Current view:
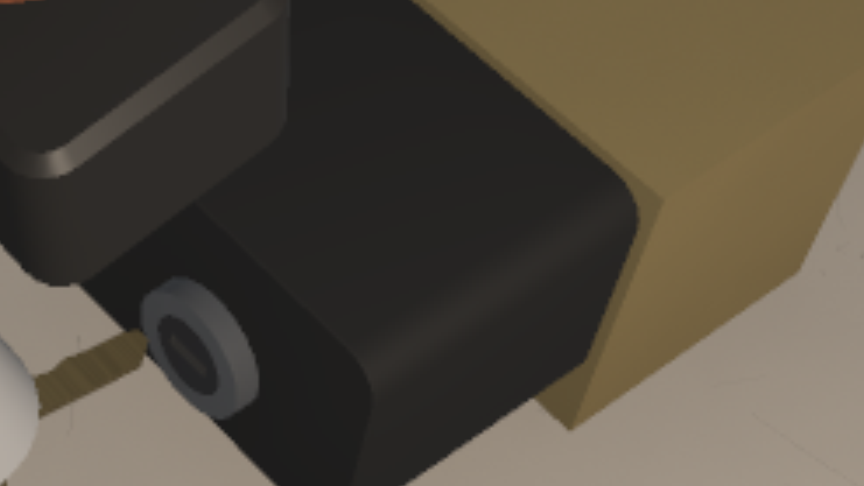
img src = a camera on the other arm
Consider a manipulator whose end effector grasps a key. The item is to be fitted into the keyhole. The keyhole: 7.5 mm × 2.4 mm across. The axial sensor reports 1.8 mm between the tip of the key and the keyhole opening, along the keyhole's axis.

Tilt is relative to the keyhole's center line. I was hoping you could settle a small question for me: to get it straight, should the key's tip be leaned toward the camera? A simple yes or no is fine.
Yes

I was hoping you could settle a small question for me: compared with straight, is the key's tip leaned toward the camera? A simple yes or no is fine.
No

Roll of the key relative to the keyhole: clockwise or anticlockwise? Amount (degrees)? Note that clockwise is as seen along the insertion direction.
Hard to tell from this view: probably between 24° clockwise and 10° anticlockwise. I'd look again from closer, or from another side.

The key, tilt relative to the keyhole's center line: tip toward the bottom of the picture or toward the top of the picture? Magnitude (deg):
5° down

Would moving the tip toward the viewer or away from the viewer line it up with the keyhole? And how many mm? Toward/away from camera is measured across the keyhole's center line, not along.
6 mm toward

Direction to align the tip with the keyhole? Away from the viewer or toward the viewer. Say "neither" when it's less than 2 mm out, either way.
toward

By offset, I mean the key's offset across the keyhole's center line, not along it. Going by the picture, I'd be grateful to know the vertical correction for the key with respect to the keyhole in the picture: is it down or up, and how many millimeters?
Down, 5 mm
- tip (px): (142, 339)
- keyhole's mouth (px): (188, 355)
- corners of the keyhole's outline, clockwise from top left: (171, 333), (206, 368), (204, 378), (170, 343)
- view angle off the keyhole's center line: 65°
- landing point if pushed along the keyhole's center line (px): (151, 333)
